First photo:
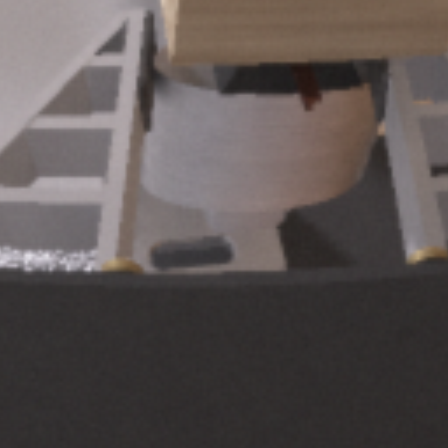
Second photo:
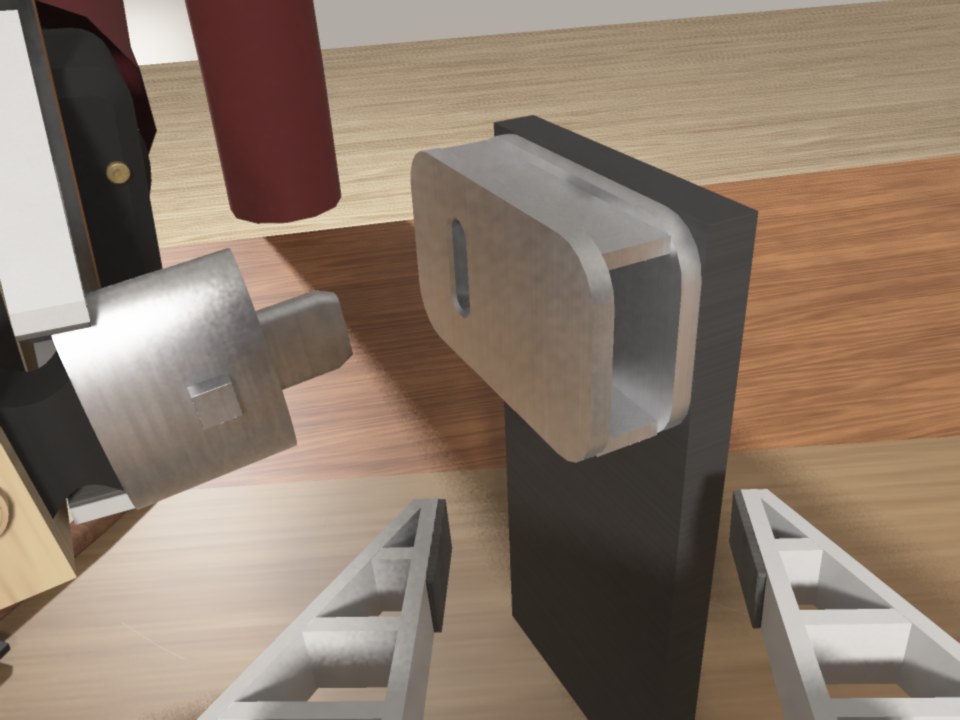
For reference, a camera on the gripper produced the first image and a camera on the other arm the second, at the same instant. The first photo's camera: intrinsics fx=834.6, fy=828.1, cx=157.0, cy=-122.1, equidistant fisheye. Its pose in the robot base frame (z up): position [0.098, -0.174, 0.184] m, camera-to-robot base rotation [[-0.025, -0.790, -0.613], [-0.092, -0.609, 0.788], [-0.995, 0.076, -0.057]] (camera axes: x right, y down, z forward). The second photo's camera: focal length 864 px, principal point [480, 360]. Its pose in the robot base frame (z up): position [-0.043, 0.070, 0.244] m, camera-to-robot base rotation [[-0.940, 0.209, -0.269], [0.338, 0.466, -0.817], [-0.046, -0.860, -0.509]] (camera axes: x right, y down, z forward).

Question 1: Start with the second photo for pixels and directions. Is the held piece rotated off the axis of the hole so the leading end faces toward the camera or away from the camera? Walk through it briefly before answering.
If it were straight, the held piece would be seen about 76° from end-on
It's seen about 80° from end-on
Its back end leans 80 - 76 = 4° away from the camera, so its leading end points toward the camera
Final answer: toward
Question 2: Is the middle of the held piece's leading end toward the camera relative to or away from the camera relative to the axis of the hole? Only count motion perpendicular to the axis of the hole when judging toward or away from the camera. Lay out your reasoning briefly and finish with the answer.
The second photo: leading end at [343, 324], hole at [458, 268]
The first photo: leading end at [243, 223], hole at [192, 252]
Let g be the gap along the axis, d the offset away from the second photo's camera, and s the offset downward in the second photo
s ≈ 5.1 mm
In the second photo it looks 25.7 mm out along the axis: 0.93 g + 0.38 d - 0.01 s = 25.7
In the first photo it looks 6.2 mm out along the axis: 0.55 g - 0.69 d + 0.46 s = 6.2
Solving: g = 22.6 mm, d = 12.4 mm
Final answer: away
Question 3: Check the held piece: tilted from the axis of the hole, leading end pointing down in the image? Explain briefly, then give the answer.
Leading end at [343, 324]
50 mm back along its center line: [94, 415]
If it were straight, that would be at [85, 392]
The difference has a component of 24.5 px down in the image
At about 5.4 px/mm, that's 24.5 / 5.4 = 4.5 mm
Its back end leans asin(4.5 / 50) = 5° that way, so its leading end points up in the image
Final answer: no
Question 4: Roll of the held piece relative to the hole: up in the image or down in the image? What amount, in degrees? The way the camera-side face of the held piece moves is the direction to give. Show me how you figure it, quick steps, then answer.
Across its leading end, its midline runs from [335, 294] to [350, 353]
Matched to the hole, that would run from [335, 294] to [350, 353]
So it's rolled about 0°
Final answer: 0 degrees
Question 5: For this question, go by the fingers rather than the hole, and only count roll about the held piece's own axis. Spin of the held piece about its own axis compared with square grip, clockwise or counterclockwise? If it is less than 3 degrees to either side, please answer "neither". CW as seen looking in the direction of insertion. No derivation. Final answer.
counterclockwise
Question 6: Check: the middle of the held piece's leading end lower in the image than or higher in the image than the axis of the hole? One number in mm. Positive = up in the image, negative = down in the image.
-5.1
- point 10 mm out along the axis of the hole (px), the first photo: [192, 229]
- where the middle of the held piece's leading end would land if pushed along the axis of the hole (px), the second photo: [443, 297]
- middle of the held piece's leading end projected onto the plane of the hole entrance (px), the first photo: [239, 277]
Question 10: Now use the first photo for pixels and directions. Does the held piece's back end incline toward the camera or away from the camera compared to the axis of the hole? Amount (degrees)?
away, 1 degree
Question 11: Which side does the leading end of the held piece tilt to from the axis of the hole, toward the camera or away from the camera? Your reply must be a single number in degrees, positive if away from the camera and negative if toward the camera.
-1
